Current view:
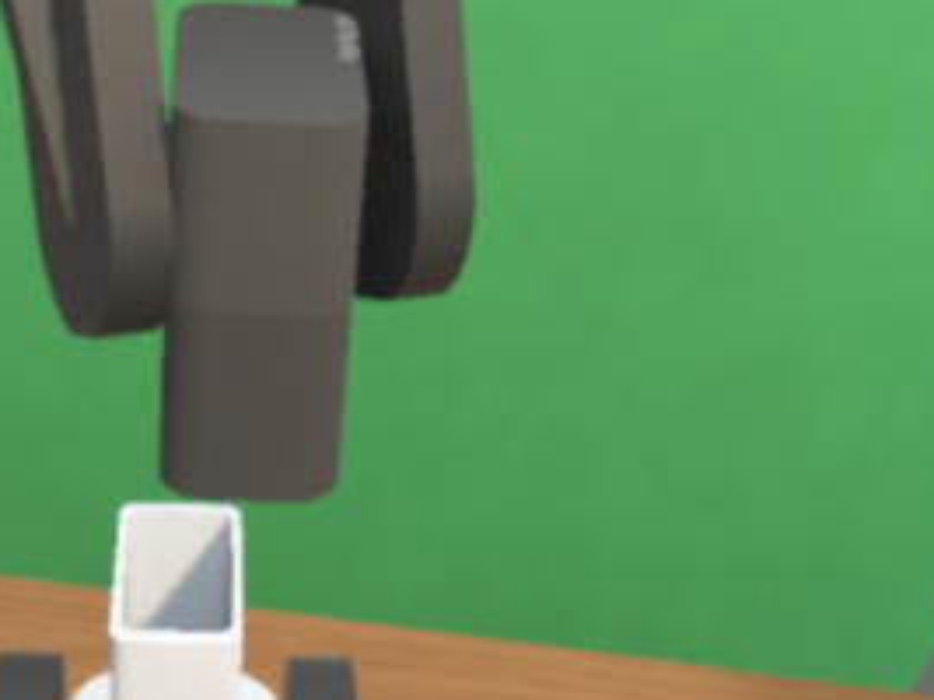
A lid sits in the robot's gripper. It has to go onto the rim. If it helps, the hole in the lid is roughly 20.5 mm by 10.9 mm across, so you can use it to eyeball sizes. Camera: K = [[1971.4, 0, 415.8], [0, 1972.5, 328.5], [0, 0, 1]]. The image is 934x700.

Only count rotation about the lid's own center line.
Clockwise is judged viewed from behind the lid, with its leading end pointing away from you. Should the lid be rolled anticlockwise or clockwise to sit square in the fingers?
Anticlockwise
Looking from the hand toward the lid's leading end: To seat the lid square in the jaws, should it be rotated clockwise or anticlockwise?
Anticlockwise
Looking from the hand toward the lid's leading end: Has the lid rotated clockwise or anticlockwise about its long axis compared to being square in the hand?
Clockwise
